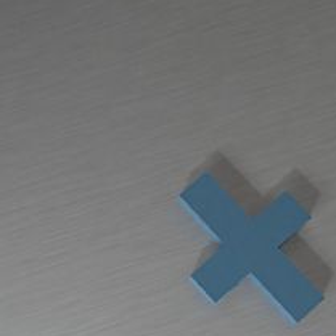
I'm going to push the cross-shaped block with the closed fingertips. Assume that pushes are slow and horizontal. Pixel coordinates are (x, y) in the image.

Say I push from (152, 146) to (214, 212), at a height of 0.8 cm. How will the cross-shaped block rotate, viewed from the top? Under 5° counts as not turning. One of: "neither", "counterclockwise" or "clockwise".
neither
